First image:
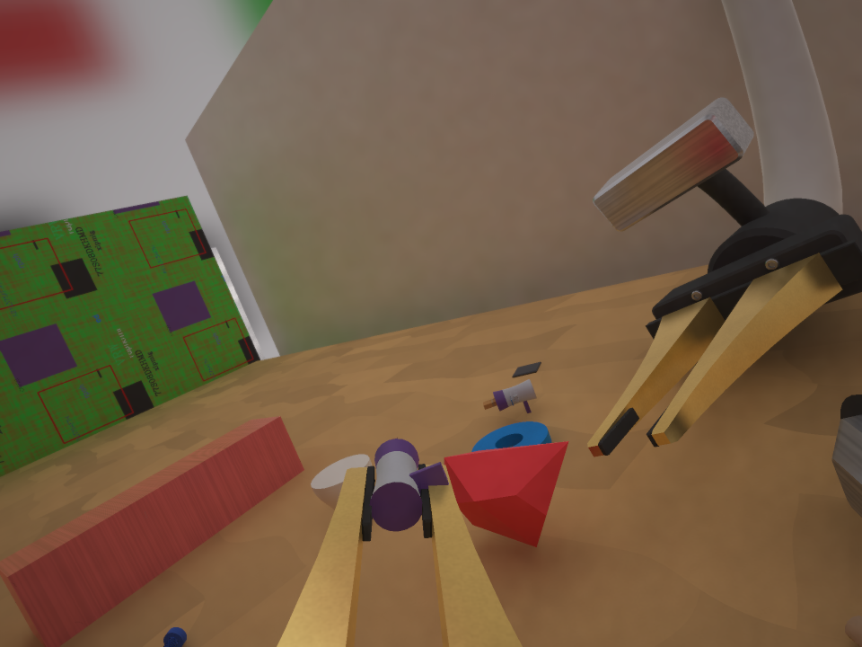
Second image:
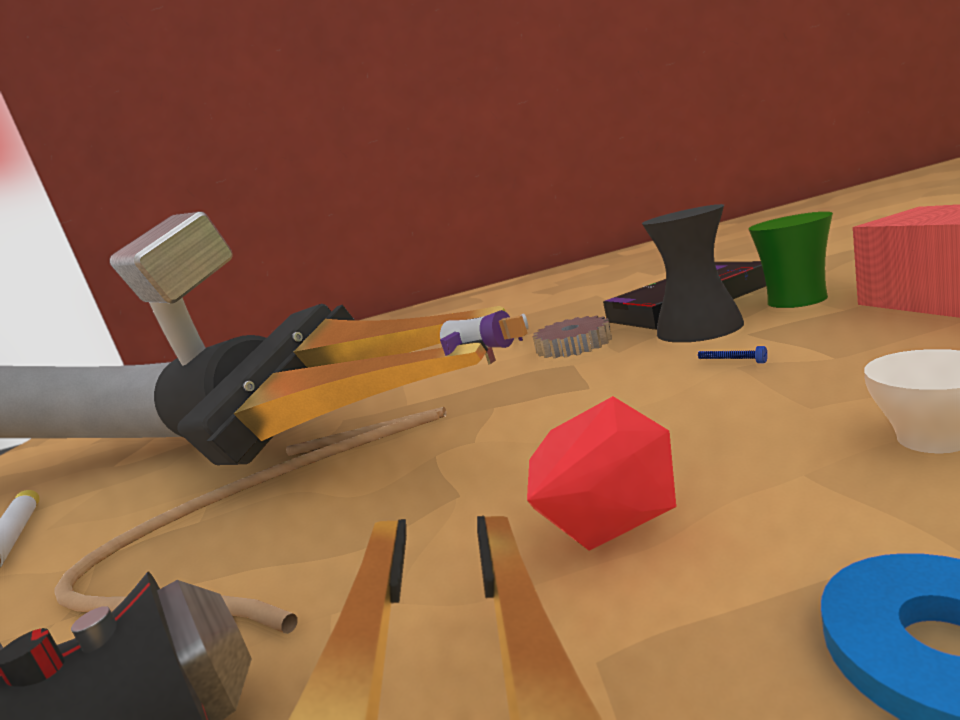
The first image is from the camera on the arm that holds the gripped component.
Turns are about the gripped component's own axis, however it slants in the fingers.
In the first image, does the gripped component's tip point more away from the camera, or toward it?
Away

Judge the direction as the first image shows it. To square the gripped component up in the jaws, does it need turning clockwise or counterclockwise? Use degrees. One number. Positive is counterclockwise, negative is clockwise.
-20

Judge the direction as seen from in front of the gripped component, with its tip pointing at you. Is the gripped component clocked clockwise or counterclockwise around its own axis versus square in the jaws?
Clockwise
